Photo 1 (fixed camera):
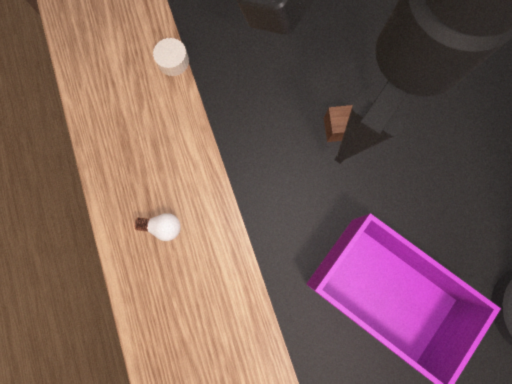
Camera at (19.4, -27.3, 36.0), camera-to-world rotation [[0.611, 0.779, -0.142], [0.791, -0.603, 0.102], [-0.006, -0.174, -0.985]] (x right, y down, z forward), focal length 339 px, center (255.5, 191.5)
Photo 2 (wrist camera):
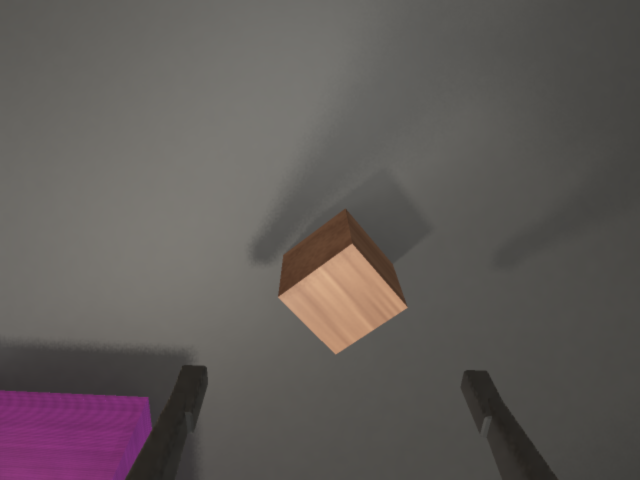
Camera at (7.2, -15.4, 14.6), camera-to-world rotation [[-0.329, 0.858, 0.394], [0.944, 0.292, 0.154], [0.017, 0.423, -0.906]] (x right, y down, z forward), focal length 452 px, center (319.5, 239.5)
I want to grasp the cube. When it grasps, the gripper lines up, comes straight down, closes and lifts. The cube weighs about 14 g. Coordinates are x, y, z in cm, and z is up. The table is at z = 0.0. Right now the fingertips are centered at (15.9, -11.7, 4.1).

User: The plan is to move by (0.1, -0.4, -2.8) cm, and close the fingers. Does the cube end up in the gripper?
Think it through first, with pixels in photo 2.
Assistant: Open fingertips: (214, 318) and (427, 323)
Their height above the table: 1.2 cm
Way in: clear.
The fingers overlap it by 1.6 cm from their tips.
They meet a corner or a slope.
That's too steep for friction to hold.
Answer: No.

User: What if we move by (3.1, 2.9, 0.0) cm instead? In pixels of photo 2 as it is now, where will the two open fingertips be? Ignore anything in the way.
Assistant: (271, 464) and (496, 466)

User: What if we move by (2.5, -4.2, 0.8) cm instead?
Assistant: (37, 421) and (302, 424)

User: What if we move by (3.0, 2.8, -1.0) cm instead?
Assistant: (272, 438) and (485, 441)

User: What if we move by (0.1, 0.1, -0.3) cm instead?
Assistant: (211, 372) and (458, 376)
